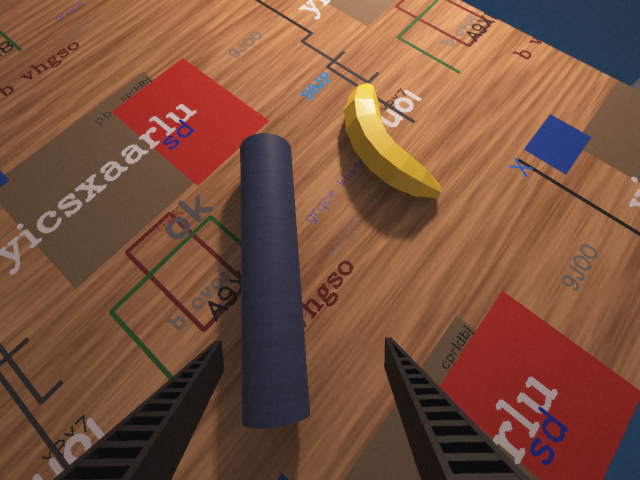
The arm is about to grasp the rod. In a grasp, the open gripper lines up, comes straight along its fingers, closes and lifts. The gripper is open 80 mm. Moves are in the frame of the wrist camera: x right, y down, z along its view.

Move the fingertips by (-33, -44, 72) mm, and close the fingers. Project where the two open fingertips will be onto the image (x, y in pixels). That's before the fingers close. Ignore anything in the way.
(210, 257) and (317, 255)

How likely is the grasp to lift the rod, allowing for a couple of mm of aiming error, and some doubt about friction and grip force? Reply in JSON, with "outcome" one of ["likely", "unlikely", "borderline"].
{"outcome": "likely"}
